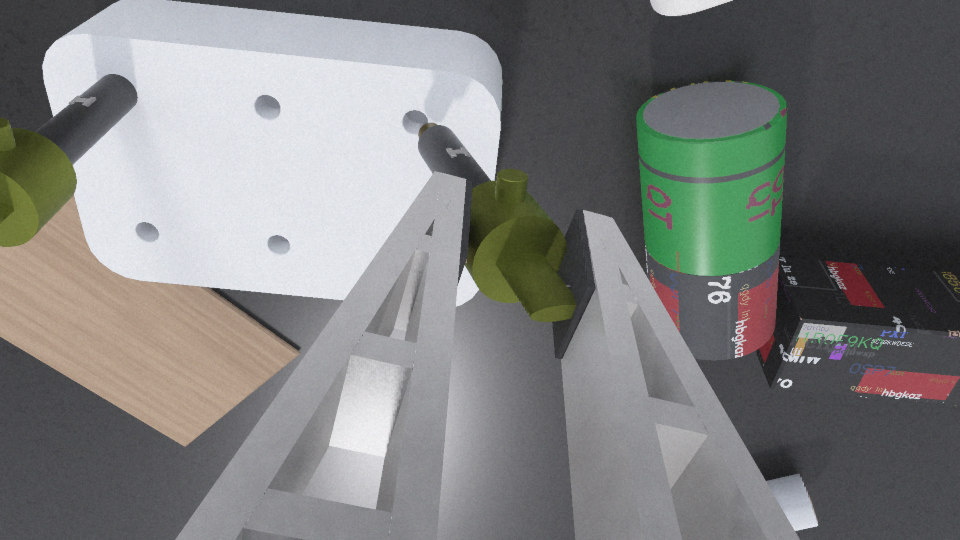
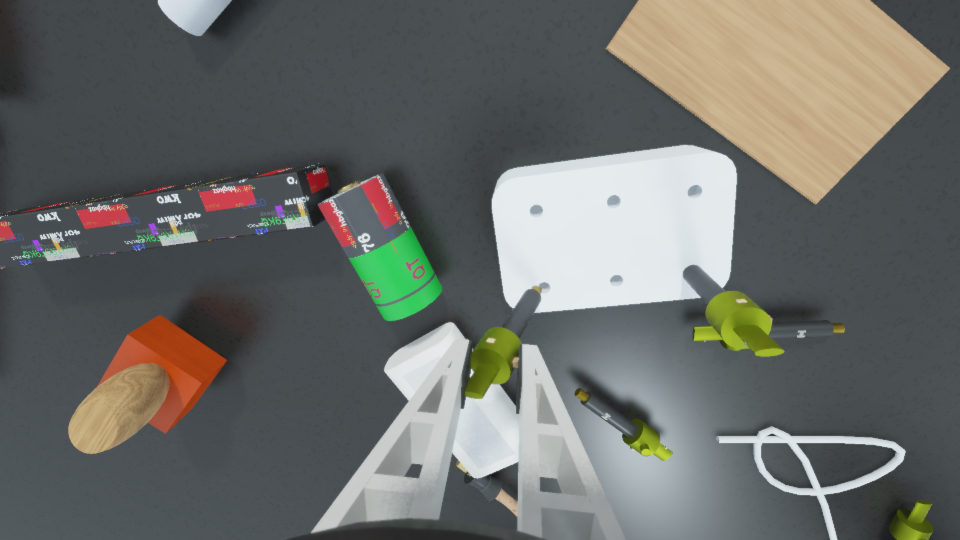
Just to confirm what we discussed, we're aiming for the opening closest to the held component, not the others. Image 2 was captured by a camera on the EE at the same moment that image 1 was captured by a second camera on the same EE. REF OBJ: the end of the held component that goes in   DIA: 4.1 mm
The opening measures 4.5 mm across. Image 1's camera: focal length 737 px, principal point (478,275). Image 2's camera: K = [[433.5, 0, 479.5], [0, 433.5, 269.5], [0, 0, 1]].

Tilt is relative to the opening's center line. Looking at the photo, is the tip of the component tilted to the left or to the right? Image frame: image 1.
To the left.
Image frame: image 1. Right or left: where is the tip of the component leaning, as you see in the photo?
left
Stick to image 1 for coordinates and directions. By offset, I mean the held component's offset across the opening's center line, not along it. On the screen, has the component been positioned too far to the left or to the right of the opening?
It has been positioned too far to the right.
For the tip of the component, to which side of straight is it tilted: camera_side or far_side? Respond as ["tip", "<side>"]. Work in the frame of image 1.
["tip", "far_side"]
